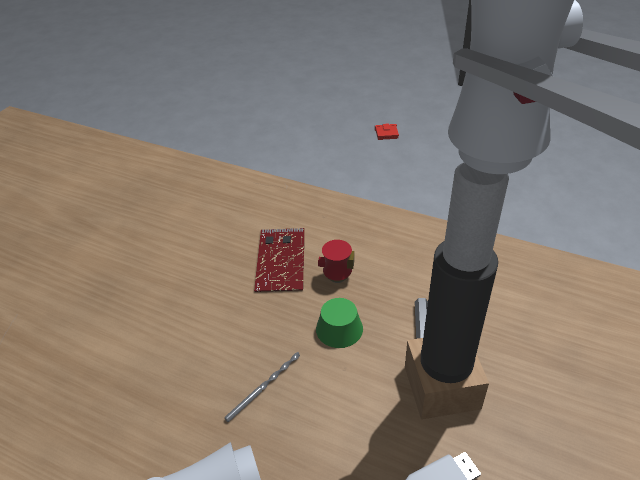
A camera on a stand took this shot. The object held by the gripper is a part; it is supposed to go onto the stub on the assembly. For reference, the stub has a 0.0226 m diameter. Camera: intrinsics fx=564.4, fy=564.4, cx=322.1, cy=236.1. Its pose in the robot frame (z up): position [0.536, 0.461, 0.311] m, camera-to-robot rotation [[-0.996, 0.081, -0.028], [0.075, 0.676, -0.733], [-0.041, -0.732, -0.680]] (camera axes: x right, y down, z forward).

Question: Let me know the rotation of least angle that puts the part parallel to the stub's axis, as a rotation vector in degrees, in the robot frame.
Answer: [1, -2, 0]
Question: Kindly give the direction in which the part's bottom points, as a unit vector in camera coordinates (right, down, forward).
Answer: [0.07, 0.72, 0.69]
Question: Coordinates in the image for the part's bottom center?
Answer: [495, 152]
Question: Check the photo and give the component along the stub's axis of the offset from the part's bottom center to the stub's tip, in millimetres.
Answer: 12.5 mm
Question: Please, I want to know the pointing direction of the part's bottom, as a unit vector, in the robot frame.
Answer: [-0.03, -0.02, -1.00]
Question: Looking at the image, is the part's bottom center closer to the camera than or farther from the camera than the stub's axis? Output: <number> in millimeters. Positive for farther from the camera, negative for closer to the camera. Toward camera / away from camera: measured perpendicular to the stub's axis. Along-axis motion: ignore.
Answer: -3.5
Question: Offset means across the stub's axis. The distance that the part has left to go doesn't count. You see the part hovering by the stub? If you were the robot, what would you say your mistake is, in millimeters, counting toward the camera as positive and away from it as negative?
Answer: +3.5 mm
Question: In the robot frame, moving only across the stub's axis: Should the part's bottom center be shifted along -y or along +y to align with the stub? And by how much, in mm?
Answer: -y, 4.6 mm
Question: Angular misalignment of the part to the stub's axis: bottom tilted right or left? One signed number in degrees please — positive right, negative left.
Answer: 1
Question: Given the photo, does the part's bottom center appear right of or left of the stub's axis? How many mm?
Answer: right, 3.6 mm
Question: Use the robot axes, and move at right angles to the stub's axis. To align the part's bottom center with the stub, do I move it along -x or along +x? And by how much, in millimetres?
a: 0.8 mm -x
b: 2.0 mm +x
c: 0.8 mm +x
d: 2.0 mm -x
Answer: b
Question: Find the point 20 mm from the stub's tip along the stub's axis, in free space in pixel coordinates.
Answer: [489, 130]
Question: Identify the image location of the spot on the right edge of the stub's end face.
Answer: [504, 174]
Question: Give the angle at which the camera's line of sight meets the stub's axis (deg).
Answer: 55 degrees
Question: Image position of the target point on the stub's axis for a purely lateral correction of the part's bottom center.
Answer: [486, 146]
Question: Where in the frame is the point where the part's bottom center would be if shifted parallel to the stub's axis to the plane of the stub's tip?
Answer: [490, 177]
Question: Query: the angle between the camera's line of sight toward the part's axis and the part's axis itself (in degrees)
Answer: 55 degrees
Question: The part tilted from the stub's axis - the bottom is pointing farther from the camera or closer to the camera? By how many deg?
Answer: farther, 2 degrees
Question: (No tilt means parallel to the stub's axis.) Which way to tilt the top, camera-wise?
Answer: Away from the camera.
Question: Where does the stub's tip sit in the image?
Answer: [482, 171]
